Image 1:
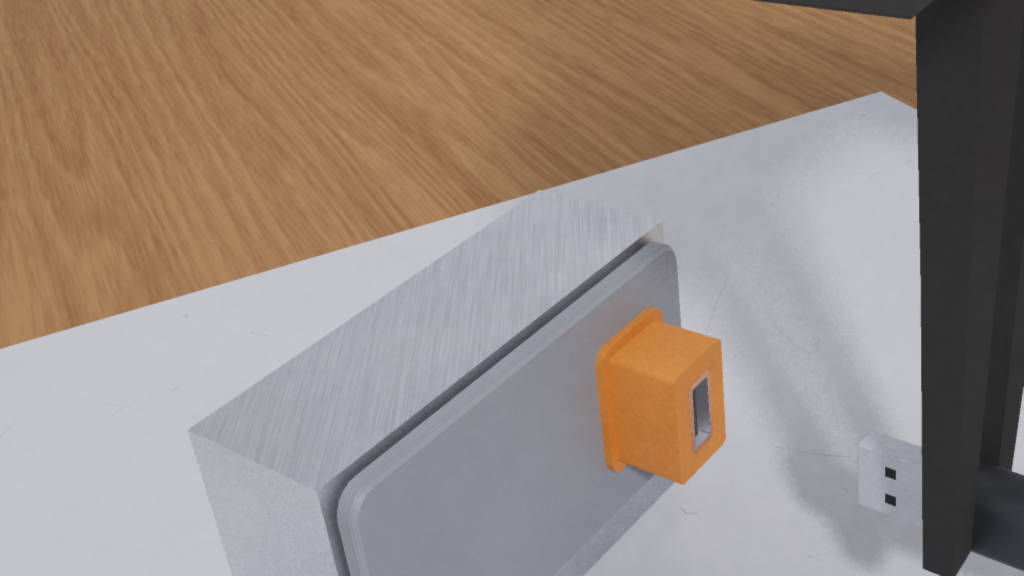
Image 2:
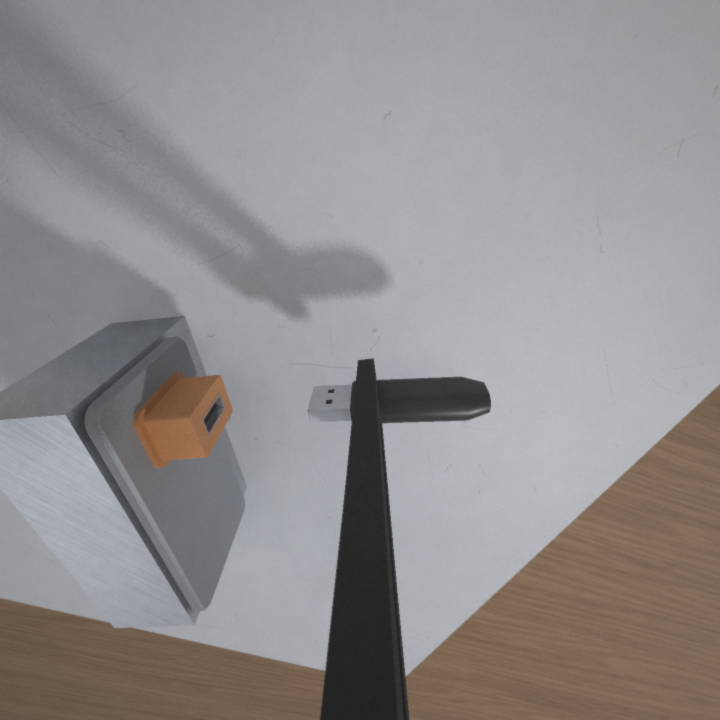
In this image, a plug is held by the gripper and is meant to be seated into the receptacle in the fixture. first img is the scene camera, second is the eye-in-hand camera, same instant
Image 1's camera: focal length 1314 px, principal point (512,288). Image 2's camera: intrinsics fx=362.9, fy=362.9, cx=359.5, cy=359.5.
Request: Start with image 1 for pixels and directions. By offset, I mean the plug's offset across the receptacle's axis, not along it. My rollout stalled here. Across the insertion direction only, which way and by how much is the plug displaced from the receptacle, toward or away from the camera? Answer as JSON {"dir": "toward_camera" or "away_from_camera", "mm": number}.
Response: {"dir": "away_from_camera", "mm": 0.8}
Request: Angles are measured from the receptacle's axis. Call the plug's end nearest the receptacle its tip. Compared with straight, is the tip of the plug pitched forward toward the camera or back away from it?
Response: The tip is pitched back away from the camera.
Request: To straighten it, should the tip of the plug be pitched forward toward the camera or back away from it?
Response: The tip should be pitched forward toward the camera.
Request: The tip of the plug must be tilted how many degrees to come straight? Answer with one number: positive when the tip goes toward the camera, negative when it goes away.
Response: +2°
